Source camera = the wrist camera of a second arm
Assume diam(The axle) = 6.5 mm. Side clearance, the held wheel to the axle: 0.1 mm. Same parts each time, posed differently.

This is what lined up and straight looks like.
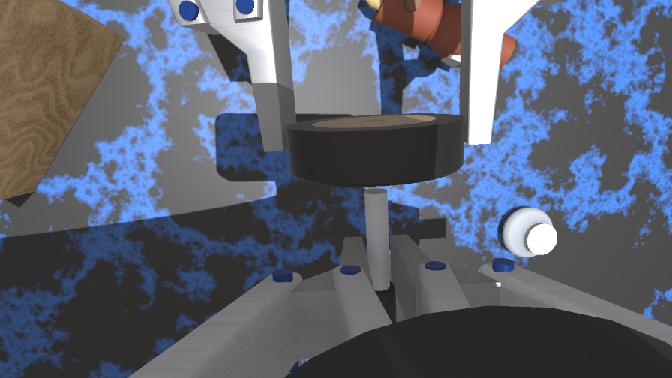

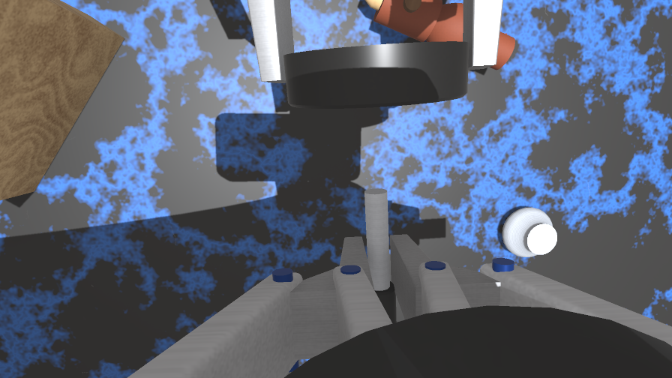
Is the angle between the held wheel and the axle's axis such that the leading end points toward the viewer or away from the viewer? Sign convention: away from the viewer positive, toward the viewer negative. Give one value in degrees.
+2
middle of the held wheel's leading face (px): (375, 99)
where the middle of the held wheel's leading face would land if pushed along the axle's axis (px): (378, 190)
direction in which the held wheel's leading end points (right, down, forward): [0.06, 0.96, 0.29]

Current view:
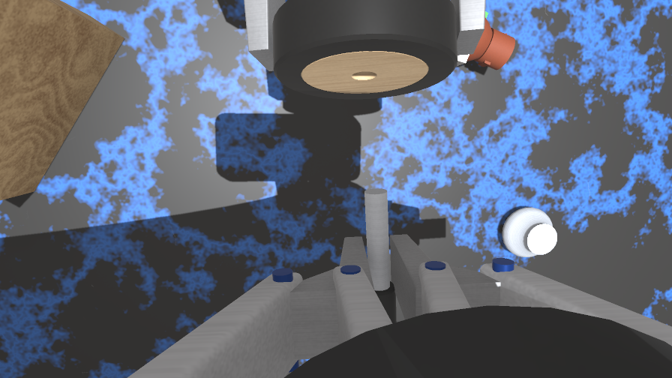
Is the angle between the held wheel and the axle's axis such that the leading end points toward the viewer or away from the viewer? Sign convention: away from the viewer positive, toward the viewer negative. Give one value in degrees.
-17
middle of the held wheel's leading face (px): (364, 75)
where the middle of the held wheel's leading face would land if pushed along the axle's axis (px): (369, 191)
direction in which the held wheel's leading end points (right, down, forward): [0.02, 1.00, -0.04]
